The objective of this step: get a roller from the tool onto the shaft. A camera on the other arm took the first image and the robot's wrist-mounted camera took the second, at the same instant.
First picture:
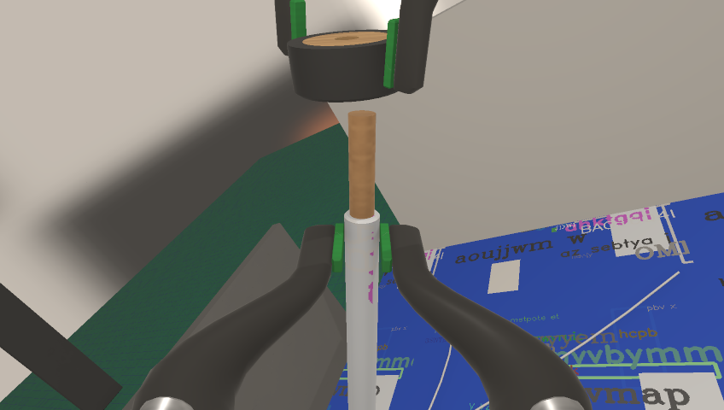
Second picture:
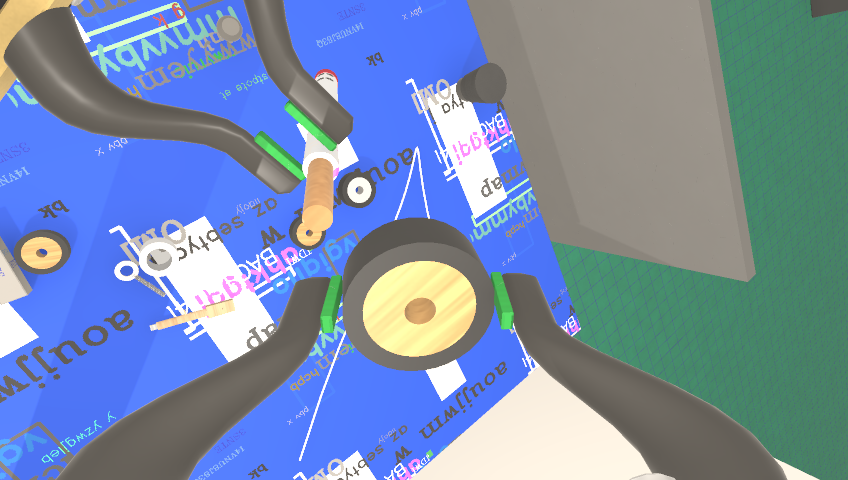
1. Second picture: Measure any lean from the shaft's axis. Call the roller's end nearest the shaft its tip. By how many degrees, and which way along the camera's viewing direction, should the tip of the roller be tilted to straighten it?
6° toward the camera

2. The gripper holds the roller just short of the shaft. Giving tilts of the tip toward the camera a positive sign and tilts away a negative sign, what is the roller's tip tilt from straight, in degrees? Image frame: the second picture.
-6°

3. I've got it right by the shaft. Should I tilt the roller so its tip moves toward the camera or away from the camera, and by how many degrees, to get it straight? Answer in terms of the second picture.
Tip toward the camera, 6°

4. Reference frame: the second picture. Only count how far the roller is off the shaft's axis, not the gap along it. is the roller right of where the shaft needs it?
yes

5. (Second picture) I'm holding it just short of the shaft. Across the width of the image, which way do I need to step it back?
To the left.

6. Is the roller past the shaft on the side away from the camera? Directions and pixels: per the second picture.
Yes
